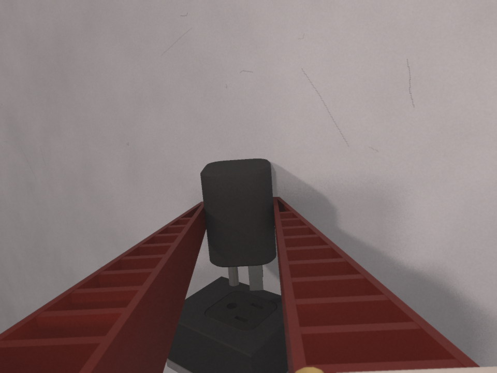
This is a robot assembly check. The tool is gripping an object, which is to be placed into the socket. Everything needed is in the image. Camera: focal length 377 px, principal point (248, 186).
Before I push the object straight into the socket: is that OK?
No. Twist the object 36 degrees clockwise, as seen from its rear end. Move the object 3.6 mm left and 1.8 mm towards the camera. Then slide it straight in.
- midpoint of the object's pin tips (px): (246, 284)
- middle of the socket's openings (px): (241, 309)
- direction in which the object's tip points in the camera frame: [0.08, 0.97, 0.25]
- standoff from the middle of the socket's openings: 12.3 mm
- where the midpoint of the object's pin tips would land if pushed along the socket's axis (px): (248, 306)
